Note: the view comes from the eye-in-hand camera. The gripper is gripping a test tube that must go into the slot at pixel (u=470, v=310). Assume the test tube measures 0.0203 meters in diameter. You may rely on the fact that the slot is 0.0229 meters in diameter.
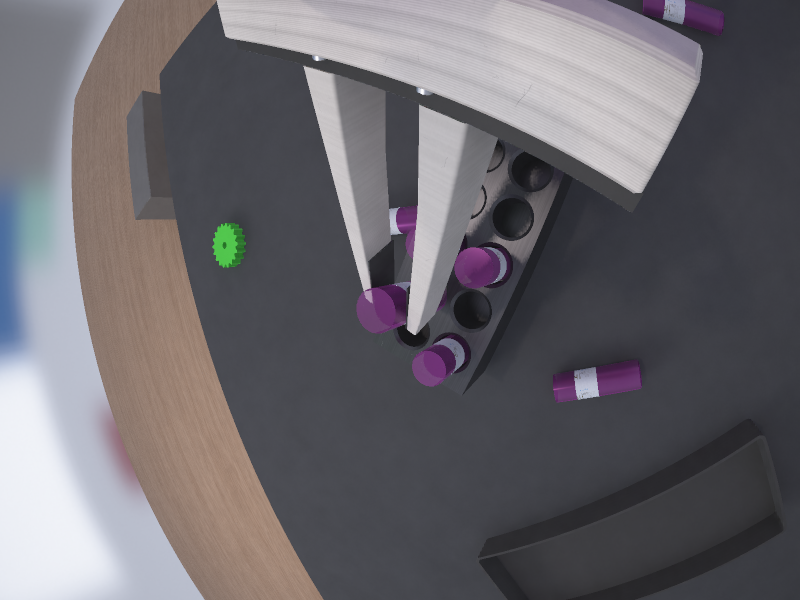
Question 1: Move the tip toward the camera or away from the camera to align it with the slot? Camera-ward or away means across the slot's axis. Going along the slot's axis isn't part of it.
toward
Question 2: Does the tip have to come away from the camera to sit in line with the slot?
no
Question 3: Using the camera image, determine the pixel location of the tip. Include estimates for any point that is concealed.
[431, 294]
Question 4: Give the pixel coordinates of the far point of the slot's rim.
[453, 317]
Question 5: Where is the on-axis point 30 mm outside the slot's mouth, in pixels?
[452, 319]
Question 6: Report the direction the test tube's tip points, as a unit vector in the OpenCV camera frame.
[0.48, -0.13, 0.87]
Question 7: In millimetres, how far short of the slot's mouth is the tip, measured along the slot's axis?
13.1 mm
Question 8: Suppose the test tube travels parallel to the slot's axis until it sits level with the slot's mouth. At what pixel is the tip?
[440, 292]
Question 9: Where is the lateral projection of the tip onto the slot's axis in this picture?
[463, 314]
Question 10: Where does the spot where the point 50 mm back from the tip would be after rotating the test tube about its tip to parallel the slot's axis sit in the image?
[388, 307]
